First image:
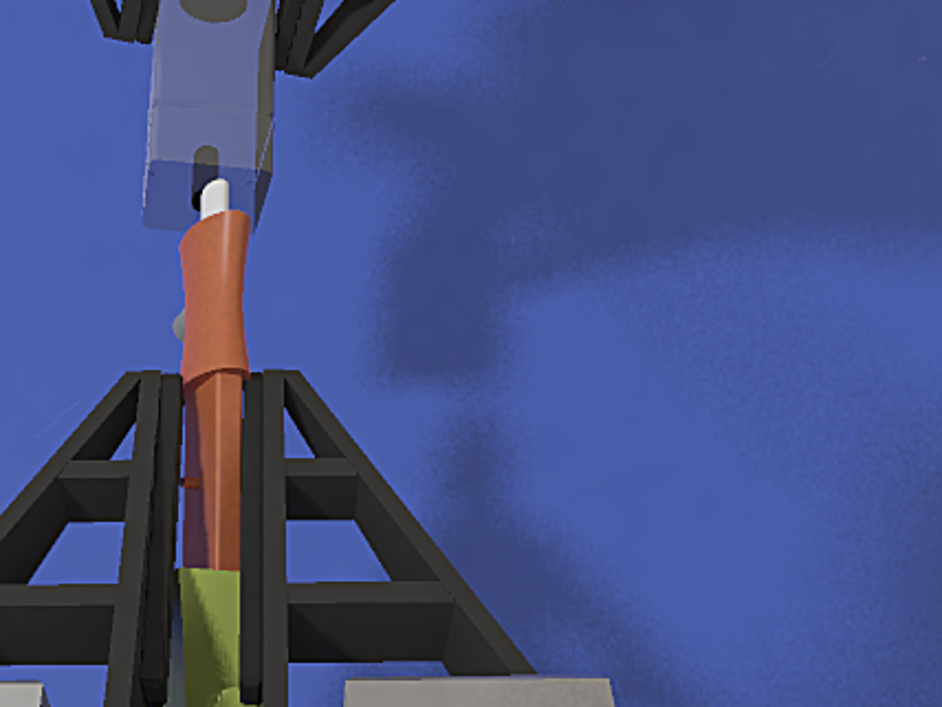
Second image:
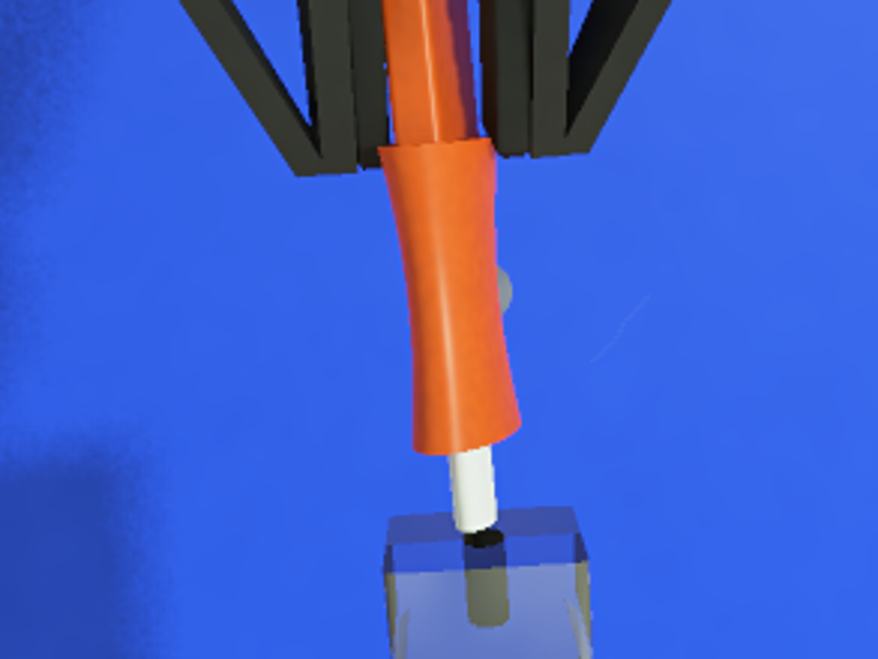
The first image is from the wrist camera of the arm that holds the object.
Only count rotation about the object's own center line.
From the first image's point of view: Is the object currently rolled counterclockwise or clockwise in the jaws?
clockwise
